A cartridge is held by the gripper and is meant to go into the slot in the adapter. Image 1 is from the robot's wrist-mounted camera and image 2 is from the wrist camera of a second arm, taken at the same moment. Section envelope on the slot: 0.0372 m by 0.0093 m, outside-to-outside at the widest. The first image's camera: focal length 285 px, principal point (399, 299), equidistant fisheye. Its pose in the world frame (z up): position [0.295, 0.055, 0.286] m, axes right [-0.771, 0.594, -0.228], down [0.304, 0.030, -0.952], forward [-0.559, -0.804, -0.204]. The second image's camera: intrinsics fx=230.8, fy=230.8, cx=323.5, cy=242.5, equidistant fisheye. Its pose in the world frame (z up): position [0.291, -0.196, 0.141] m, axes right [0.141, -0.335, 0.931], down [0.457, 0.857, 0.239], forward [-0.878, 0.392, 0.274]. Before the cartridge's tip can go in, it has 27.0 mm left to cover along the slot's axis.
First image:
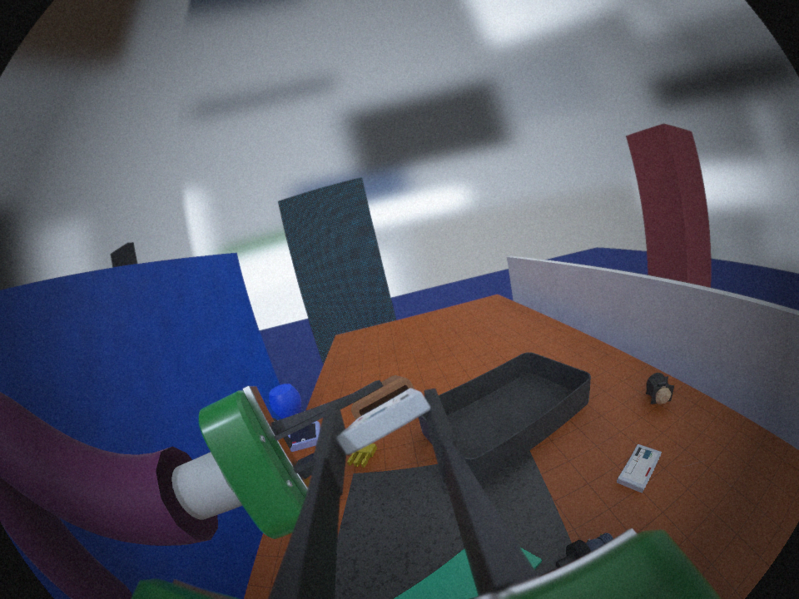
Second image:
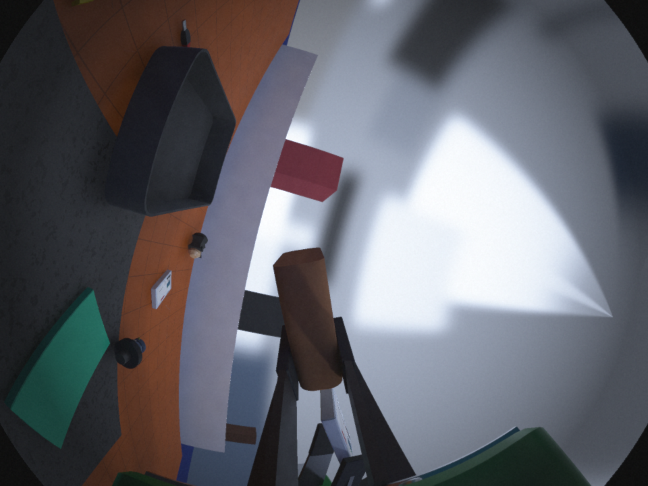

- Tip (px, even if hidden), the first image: (388, 409)
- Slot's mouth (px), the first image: (385, 403)
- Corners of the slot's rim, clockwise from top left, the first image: (358, 410), (406, 384), (413, 395), (364, 422)
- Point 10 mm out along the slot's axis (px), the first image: (386, 405)
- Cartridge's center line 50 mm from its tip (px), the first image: (384, 420)
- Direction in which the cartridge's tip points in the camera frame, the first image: [-0.01, 0.29, 0.96]
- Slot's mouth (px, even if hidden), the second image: (319, 364)
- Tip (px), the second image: (326, 399)
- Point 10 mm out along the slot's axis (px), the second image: (322, 378)
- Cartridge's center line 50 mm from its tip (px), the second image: (343, 445)
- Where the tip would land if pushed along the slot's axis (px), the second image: (319, 365)
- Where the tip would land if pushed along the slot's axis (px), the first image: (385, 403)
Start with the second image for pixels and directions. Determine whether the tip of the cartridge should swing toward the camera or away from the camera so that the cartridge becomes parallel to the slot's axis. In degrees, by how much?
Toward, 4°
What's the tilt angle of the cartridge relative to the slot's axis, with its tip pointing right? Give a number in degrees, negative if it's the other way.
-5
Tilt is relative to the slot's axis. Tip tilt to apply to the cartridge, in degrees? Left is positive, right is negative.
-5°
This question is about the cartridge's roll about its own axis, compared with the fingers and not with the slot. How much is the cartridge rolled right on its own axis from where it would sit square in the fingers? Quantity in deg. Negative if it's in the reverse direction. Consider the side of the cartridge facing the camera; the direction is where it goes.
-22
